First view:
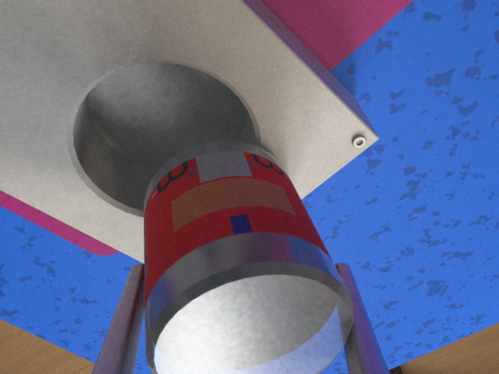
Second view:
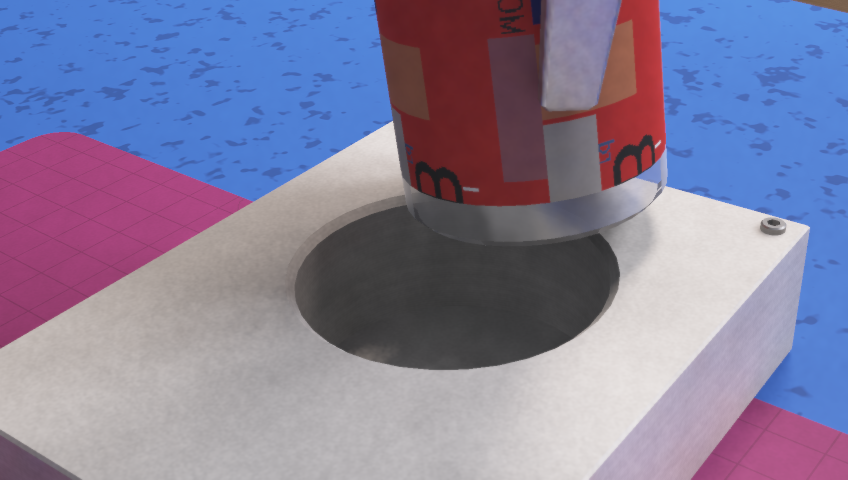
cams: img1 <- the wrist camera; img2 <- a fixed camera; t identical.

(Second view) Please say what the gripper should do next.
Tilt the held part's back end 6° right and 5° toward the camera, pivoting on its leading end. Shift the held part 0.0167 m left and 0.0199 m toward the camera. Then slide it straight in.
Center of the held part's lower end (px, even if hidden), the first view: (219, 203)
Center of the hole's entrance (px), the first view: (166, 150)
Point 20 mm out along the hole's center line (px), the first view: (163, 187)
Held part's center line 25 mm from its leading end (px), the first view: (231, 249)
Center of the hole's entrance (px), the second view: (451, 268)
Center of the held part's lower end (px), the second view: (535, 192)
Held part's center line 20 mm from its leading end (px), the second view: (526, 99)
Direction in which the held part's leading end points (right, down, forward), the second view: [0.13, 0.90, 0.42]
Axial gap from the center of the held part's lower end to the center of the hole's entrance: 0.0054 m
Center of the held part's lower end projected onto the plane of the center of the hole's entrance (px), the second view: (535, 215)
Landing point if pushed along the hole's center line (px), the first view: (218, 193)

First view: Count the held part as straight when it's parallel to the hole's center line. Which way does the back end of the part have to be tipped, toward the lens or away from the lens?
Away from the lens

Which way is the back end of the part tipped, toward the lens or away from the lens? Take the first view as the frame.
Toward the lens
